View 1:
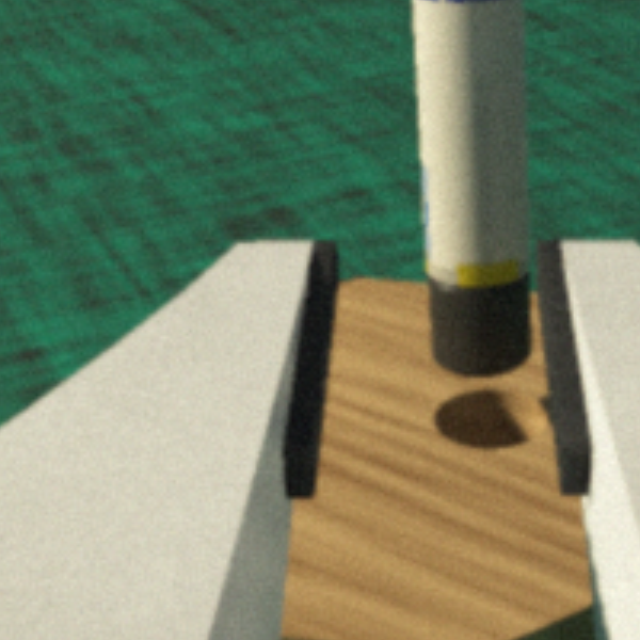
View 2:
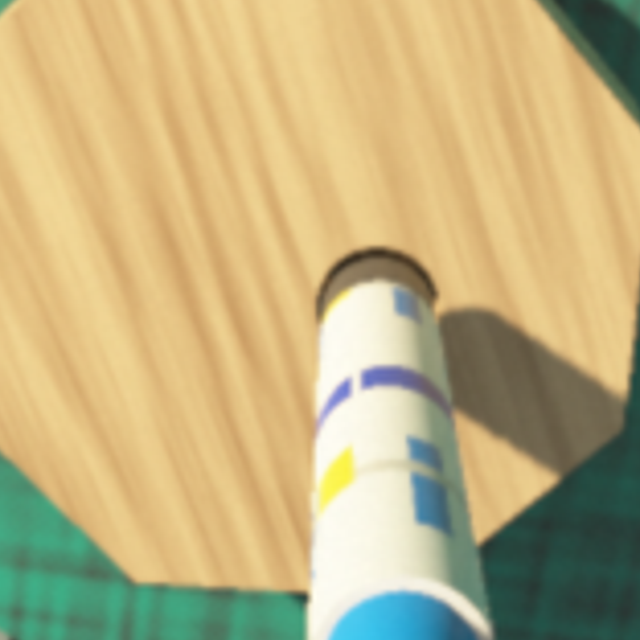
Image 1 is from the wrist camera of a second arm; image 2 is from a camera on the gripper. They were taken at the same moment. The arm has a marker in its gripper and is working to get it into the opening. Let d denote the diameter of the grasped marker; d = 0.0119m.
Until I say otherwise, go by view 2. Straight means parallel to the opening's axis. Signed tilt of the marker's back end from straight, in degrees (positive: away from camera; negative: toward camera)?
-4°

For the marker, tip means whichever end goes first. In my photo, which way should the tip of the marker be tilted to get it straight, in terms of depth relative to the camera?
Toward the camera

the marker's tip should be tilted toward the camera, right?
yes

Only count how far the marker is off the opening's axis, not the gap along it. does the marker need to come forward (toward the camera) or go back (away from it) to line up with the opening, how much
back, 1.7 mm

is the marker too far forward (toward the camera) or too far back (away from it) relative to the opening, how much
too far forward, 1.7 mm

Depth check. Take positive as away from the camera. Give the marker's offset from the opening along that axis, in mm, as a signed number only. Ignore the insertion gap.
-1.7
